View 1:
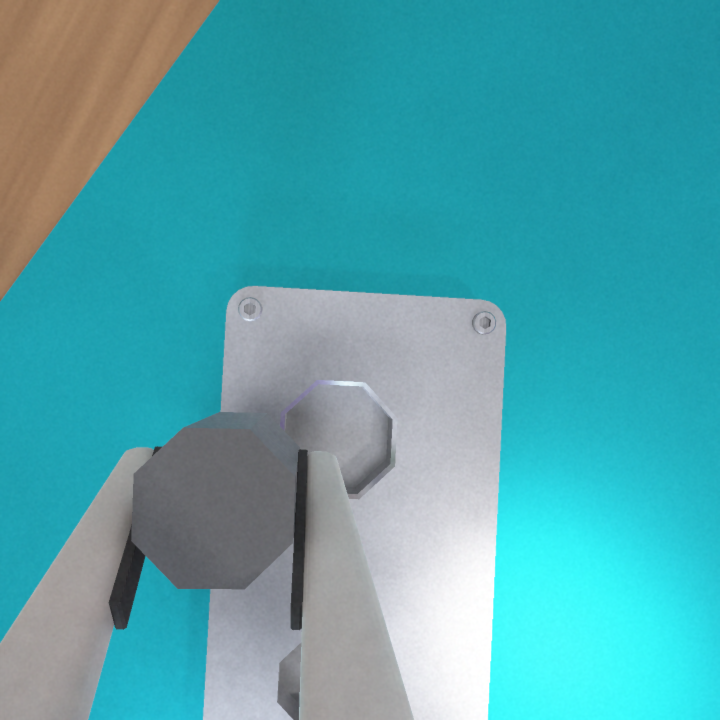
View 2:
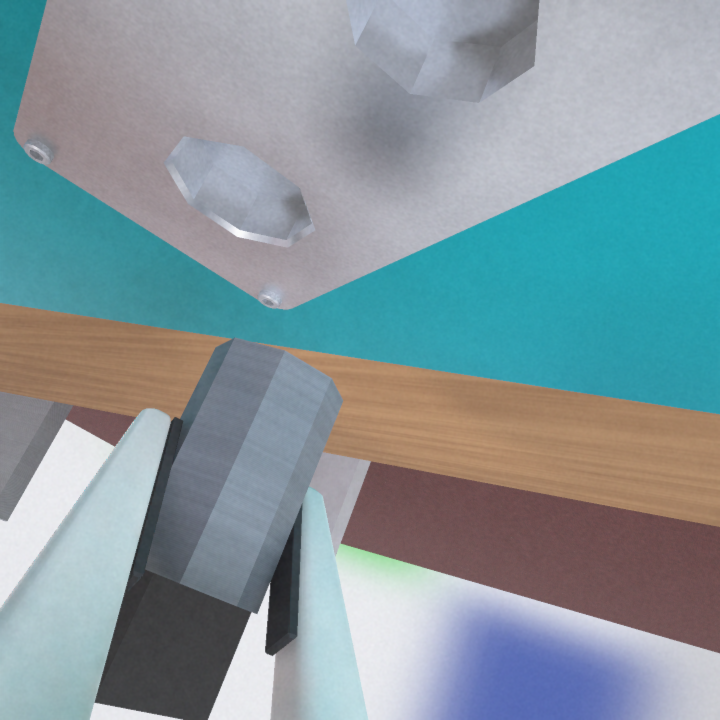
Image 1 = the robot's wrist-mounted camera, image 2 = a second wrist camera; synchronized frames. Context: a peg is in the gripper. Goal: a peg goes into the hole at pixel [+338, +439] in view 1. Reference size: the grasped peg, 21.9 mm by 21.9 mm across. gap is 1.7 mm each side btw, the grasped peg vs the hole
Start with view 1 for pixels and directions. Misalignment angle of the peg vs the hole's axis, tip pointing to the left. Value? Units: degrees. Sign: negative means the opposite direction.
0
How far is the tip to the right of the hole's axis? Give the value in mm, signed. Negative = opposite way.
-19.4
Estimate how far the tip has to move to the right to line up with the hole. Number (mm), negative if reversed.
19.4
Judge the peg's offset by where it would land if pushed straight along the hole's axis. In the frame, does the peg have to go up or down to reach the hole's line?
It has to go up in the frame.
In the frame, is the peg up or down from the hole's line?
It's down from the line in the frame.
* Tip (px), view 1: (241, 469)
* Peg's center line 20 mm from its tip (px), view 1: (228, 487)
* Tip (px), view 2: (279, 374)
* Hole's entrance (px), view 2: (240, 196)
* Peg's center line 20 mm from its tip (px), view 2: (231, 482)
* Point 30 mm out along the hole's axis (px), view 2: (164, 338)
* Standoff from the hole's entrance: 26.5 mm
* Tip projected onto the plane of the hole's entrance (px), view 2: (335, 250)
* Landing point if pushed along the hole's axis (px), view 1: (253, 453)
